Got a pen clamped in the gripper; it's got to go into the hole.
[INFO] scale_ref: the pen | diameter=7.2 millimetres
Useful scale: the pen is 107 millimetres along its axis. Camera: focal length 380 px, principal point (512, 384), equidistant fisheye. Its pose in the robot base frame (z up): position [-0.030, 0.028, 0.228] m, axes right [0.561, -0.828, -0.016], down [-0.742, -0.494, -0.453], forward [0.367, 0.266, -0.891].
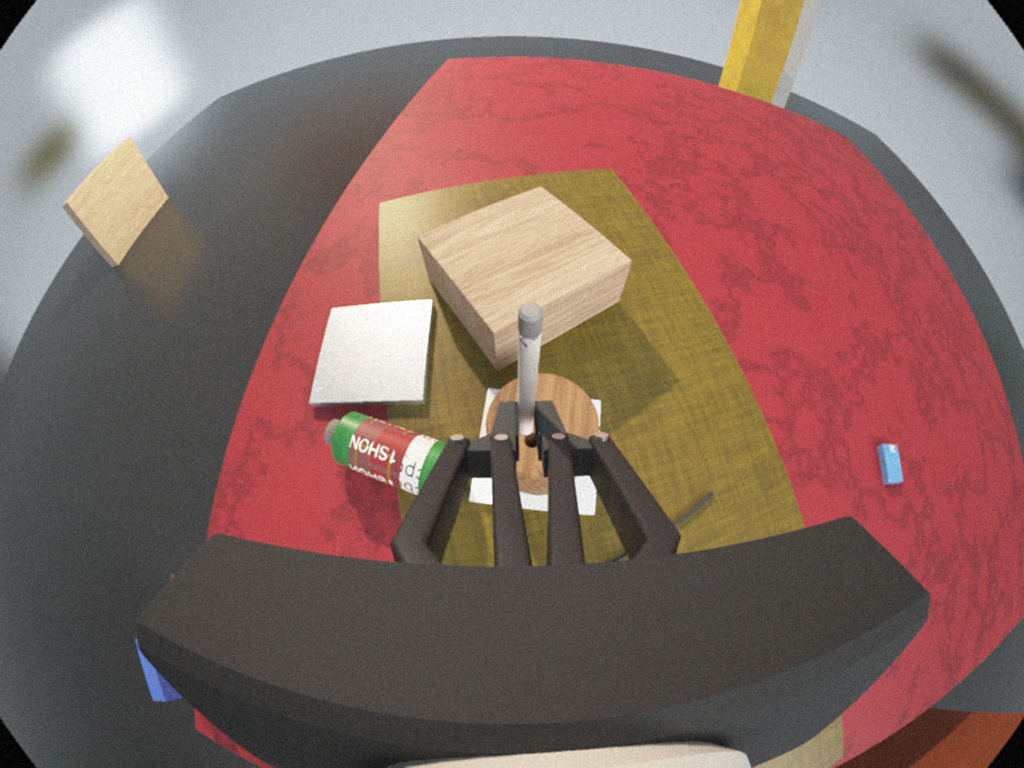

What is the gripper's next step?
Shift the pen 4.1 mm to the right and 0.8 mm away from the viewer. Then guide it straight in.
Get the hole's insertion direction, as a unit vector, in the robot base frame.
[0.00, 0.00, -1.00]
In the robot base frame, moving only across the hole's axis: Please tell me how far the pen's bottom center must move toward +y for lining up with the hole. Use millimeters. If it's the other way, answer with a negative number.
-3.2
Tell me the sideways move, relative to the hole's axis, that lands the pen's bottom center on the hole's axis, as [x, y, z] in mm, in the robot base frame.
[2.7, -3.2, 0.0]
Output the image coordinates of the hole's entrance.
(532, 440)
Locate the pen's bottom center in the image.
(525, 435)
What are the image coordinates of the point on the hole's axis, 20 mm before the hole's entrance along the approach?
(533, 427)
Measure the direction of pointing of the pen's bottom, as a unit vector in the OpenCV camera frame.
[0.02, 0.45, 0.89]
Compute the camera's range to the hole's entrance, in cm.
21.1 cm
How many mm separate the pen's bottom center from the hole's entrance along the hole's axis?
8.7 mm
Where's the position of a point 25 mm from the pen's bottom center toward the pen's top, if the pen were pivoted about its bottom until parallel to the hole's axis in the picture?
(525, 418)
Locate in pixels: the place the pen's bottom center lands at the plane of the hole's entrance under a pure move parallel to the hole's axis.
(524, 441)
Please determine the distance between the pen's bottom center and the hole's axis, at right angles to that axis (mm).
4.2
